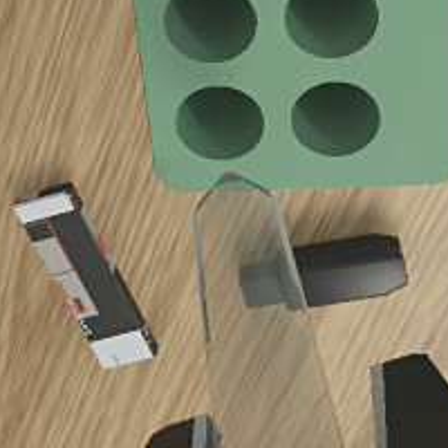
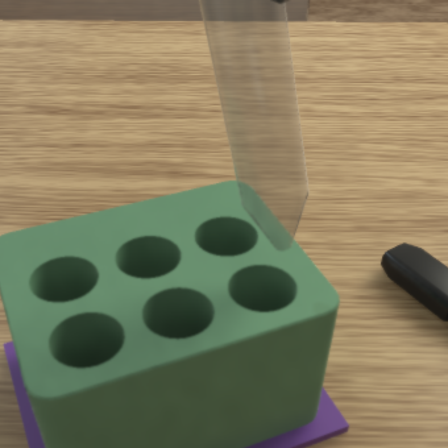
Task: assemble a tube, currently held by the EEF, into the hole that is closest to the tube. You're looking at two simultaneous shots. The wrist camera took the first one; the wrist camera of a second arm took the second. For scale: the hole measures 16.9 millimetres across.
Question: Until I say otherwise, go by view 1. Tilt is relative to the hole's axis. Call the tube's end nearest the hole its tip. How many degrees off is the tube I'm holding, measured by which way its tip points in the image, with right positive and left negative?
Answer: -8.1°
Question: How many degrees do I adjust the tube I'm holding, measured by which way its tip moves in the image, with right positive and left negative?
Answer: 8.1°
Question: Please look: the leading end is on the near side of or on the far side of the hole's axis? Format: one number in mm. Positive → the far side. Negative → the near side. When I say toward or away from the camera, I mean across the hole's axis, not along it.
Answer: 5.4
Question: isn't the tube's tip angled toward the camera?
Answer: no
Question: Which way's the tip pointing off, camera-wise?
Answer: Away from the camera.
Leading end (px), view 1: [229, 181]
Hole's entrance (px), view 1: [219, 123]
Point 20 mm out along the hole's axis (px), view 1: [211, 193]
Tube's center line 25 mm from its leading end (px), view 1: [244, 260]
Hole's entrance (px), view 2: [262, 287]
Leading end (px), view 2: [283, 246]
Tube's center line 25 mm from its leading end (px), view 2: [266, 149]
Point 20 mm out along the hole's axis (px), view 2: [267, 220]
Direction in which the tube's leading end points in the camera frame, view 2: [0.21, 0.75, 0.62]
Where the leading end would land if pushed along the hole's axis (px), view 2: [280, 276]
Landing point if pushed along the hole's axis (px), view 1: [232, 148]
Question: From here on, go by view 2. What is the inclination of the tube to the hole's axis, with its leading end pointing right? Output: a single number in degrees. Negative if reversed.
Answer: 12.7
